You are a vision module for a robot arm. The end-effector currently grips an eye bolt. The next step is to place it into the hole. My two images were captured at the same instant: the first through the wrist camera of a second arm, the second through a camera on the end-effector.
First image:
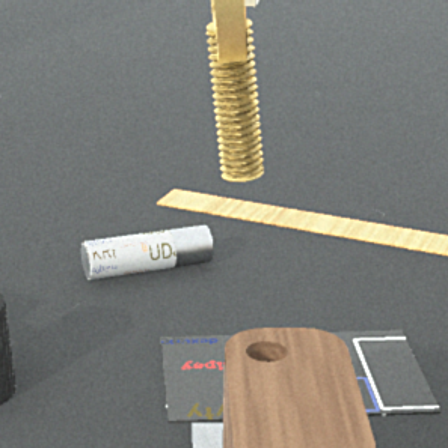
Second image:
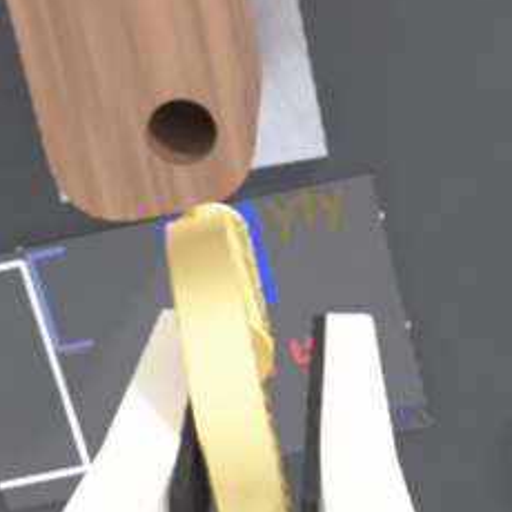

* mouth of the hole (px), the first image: (266, 351)
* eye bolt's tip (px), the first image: (242, 175)
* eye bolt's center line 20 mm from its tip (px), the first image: (234, 84)
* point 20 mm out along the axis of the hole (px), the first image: (270, 280)
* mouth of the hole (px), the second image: (181, 132)
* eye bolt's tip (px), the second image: (209, 237)
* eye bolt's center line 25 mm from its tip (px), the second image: (224, 328)
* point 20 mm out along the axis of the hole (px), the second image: (170, 180)
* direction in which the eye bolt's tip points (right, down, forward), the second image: [-0.12, -0.31, 0.94]
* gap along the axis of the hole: 47.0 mm
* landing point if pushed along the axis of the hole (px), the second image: (229, 113)
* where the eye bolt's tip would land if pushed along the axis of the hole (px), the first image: (237, 354)
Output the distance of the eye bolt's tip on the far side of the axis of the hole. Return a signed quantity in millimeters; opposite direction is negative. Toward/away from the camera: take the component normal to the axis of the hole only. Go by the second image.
-4.5
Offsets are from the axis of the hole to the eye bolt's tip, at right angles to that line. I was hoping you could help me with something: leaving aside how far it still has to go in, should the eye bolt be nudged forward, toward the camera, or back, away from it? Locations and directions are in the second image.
back
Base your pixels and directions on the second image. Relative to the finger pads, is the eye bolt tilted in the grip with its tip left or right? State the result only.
left
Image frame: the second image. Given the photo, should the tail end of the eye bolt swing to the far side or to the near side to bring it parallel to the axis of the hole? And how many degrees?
2 degrees to the far side
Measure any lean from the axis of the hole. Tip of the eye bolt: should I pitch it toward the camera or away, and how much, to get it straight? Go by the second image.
Toward, 2°
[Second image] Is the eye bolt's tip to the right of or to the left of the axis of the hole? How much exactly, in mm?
6.7 mm right
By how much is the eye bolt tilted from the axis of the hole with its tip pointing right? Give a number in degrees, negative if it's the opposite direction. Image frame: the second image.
-7
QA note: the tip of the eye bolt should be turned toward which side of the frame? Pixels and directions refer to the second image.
Right
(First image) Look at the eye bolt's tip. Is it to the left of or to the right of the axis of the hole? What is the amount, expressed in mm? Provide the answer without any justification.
7.8 mm left
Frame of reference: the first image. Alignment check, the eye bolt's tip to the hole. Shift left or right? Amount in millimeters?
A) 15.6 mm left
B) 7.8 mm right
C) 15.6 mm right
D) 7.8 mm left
B
